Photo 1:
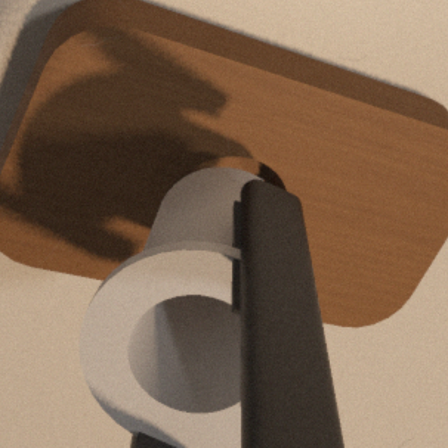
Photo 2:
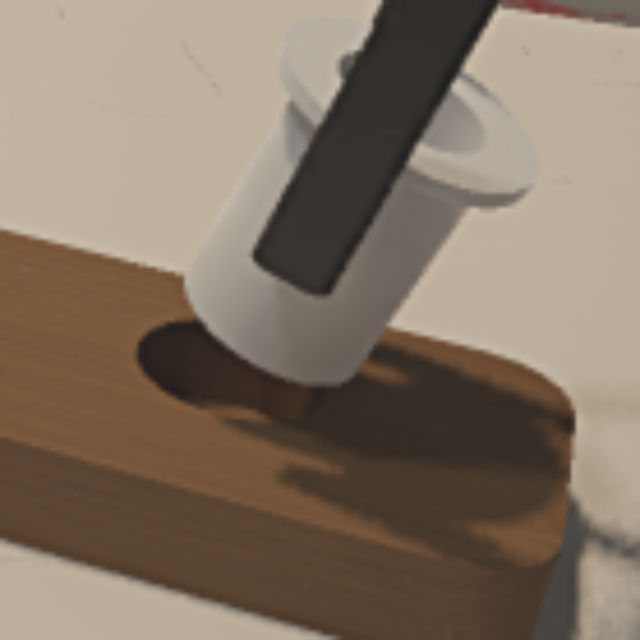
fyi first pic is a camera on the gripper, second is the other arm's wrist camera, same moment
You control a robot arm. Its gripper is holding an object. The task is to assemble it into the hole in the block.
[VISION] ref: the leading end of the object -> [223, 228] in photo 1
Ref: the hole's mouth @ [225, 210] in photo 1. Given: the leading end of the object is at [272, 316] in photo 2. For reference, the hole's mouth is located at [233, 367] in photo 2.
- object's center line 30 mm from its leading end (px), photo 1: [196, 353]
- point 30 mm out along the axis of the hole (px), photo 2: [284, 128]
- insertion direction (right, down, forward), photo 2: [-0.11, 0.89, 0.44]
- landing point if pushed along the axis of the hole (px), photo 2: [257, 385]
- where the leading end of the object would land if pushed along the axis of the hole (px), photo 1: [215, 194]

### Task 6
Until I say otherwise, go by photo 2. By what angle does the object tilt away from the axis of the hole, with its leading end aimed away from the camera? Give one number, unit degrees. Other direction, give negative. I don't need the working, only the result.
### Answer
4

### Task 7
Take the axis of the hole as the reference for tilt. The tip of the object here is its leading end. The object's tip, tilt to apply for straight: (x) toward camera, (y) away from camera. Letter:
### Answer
x

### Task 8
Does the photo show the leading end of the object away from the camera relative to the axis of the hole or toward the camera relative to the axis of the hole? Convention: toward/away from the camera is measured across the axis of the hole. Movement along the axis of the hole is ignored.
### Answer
toward

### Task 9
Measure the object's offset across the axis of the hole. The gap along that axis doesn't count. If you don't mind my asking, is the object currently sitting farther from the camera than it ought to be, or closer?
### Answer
closer

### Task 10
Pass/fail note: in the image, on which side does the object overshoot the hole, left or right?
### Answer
Right

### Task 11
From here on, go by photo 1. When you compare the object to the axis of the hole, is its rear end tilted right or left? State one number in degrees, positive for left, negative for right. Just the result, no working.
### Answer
13

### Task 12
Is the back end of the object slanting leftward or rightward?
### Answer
It slants leftward.
